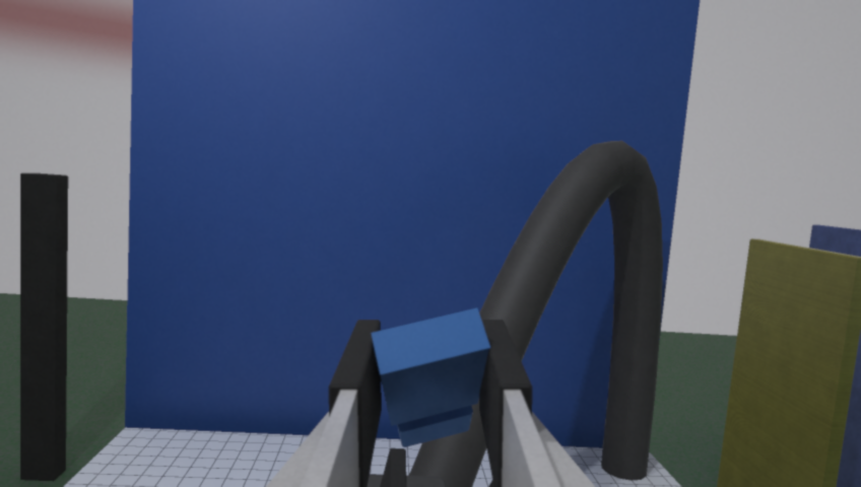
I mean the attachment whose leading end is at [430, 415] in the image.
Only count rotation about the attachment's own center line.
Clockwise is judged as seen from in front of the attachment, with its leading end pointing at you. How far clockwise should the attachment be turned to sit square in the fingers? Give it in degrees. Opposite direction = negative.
-14
